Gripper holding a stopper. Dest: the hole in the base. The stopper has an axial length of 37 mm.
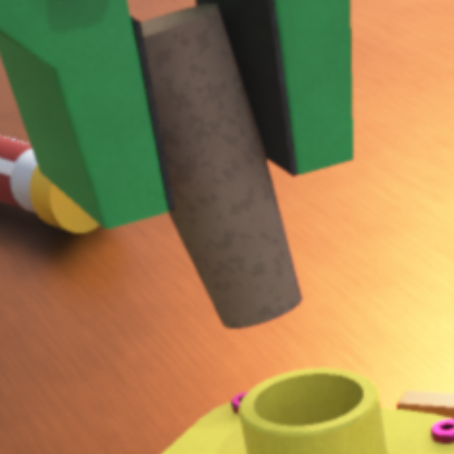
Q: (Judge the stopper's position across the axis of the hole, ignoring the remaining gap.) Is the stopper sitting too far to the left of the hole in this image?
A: Yes
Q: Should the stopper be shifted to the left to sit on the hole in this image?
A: No
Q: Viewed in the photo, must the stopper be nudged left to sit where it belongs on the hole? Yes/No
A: No
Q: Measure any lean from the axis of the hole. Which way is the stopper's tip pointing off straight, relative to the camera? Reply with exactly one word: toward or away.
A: toward
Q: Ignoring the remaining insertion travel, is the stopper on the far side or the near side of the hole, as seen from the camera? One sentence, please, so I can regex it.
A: It is on the far side.
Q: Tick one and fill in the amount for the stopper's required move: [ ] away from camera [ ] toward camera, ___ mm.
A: Toward camera, 8 mm
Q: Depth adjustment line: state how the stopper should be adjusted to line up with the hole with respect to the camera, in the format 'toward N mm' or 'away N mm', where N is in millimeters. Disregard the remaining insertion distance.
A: toward 8 mm
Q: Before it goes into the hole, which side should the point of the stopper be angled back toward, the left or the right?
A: It should be angled back toward the left.
